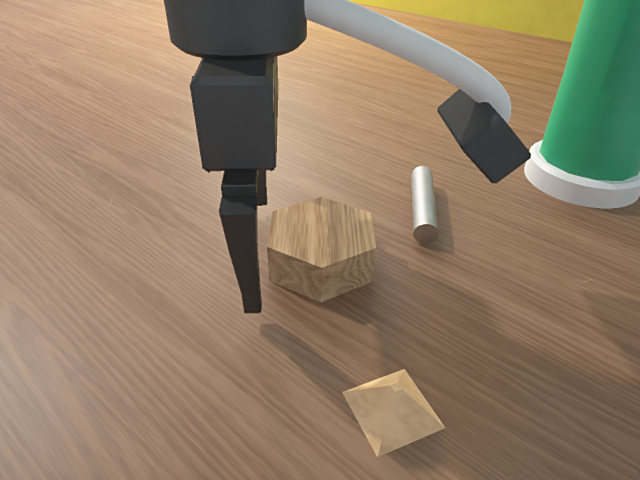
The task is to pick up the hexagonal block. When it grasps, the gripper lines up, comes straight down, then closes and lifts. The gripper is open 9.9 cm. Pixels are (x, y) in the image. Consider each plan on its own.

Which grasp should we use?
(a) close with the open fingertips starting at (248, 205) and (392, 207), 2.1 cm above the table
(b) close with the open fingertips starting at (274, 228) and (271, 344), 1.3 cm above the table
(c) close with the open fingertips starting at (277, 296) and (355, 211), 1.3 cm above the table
(c)
